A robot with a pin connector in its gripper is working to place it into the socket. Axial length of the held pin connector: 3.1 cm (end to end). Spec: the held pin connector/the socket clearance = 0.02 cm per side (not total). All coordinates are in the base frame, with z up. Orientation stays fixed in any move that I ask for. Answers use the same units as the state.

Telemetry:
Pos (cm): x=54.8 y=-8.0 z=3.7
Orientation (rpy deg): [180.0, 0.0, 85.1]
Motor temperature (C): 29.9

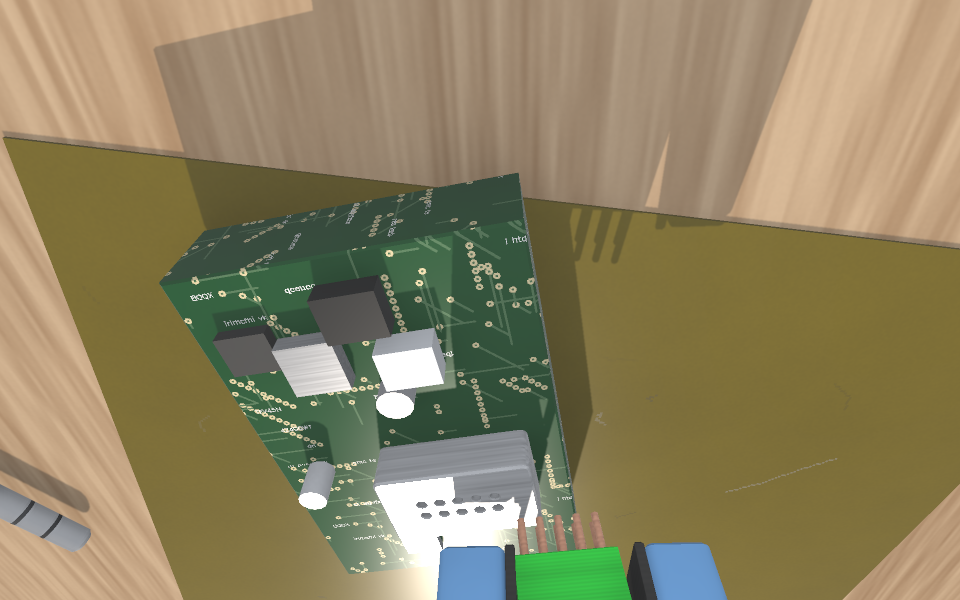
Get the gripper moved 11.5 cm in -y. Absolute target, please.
x=54.8 y=-19.5 z=3.7

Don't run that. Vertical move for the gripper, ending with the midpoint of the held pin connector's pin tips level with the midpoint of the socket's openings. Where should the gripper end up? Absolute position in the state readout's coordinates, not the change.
x=54.8 y=-8.0 z=3.6
